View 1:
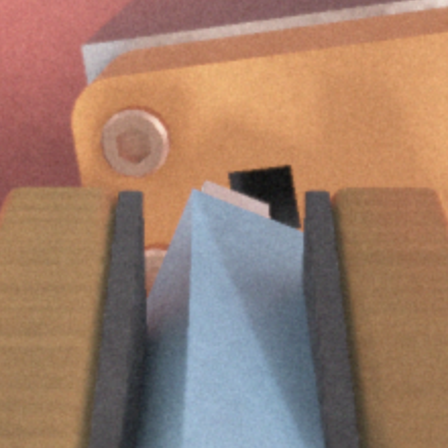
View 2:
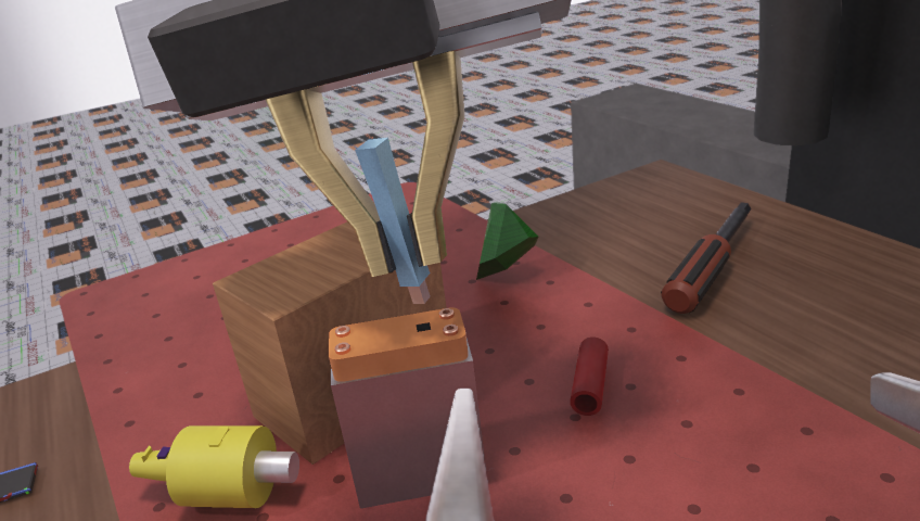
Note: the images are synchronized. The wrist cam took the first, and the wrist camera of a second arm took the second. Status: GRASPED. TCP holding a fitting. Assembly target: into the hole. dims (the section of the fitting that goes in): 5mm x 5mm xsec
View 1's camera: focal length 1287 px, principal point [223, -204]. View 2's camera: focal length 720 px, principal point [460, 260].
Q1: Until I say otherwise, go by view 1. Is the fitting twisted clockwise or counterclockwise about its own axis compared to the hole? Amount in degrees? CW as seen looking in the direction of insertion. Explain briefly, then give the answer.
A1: Across its tip, its midline runs from [192, 209] to [255, 234]
Matched to the hole, that would run from [190, 227] to [257, 216]
So it's rolled about 32° clockwise
Final answer: clockwise, 32°
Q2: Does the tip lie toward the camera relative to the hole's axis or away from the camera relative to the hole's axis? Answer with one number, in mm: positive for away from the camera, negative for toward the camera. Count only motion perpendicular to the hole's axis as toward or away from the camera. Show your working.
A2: View 1: tip at [224, 222], hole at [264, 200]
View 2: tip at [421, 300], hole at [423, 327]
Let g be the gap along the axis, d the offset away from view 1's camera, and s the offset to the right in view 1
s ≈ -2.4 mm
In view 1 it looks 2.4 mm out along the axis: 0.35 g + 0.94 d + 0.03 s = 2.4
In view 2 it looks 9.9 mm out along the axis: 0.84 g + 0.48 d + 0.25 s = 9.9
Solving: g = 14.0 mm, d = -2.6 mm
Final answer: -2.6
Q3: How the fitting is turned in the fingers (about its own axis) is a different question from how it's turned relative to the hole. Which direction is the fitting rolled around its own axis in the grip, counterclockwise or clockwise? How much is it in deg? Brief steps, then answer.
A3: Across its tip, its midline runs from [192, 209] to [255, 234]
Square in the fingers, that would run from [190, 222] to [257, 222]
So it's rolled about 22° clockwise
Final answer: clockwise, 22°
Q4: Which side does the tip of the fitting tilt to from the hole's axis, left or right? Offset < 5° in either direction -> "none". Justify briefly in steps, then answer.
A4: Tip at [224, 222]
20 mm back along its center line: [224, 354]
If it were straight, that would be at [174, 348]
The difference has a component of 48.4 px right
At about 17.49 px/mm, that's 48.4 / 17.49 = 2.8 mm
Its back end leans asin(2.8 / 20) = 8° that way, so its tip points left
Final answer: left
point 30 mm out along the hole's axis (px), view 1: [209, 372]
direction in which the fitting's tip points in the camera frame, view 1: [0.00, -0.05, 1.00]
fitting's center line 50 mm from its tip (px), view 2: [382, 178]
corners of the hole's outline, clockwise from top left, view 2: [415, 324], [429, 322], [431, 329], [417, 332]
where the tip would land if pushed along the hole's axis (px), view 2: [426, 331]
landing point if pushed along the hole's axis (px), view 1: [247, 161]
